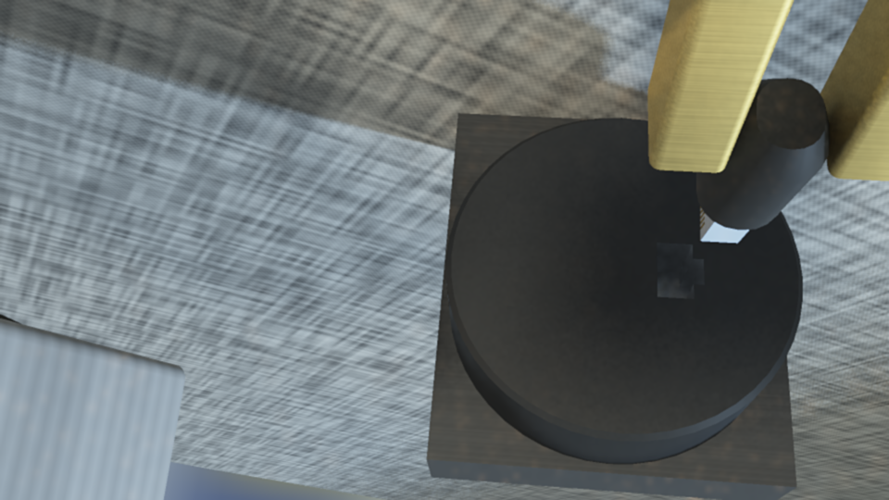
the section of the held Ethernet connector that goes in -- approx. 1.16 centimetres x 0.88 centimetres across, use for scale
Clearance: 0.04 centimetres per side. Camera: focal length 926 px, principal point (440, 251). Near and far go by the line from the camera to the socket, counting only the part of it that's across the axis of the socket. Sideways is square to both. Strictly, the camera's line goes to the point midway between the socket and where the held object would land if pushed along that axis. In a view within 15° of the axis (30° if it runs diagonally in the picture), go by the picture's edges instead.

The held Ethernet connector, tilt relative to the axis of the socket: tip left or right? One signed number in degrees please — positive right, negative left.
-4

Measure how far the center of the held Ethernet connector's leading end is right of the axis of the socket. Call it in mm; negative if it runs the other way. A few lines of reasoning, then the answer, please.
Tip at (718, 211), socket at (675, 270)
Gap along the axis ≈ 25.5 mm
Pushed straight in, it lands at (691, 268)
Its miss has a component of 13.7 px right
Scale that way ≈ 4.96 px/mm
Offset = 13.7 / 4.96 = 2.8 mm
Answer: 2.8

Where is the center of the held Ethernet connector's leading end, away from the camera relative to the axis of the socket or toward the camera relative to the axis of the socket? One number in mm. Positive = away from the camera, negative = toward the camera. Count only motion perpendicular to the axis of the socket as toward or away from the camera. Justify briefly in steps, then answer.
Tip at (718, 211), socket at (675, 270)
Gap along the axis ≈ 25.5 mm
Pushed straight in, it lands at (691, 268)
Its miss has a component of 8.1 px away from the camera
Scale that way ≈ 4.32 px/mm
Offset = 8.1 / 4.32 = 1.9 mm
Answer: 1.9

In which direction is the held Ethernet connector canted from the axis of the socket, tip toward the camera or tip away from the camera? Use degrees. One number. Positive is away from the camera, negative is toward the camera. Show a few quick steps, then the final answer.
If it were straight, the held Ethernet connector would be seen about 30° from end-on
It's seen about 22° from end-on
Its tail end leans 30 - 22 = 8° toward the camera, so its tip points away from the camera
Answer: 8
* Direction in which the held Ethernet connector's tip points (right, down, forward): [0.06, 0.27, 0.96]
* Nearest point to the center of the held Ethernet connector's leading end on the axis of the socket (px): (700, 213)
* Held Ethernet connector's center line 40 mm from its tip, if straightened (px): (780, 83)
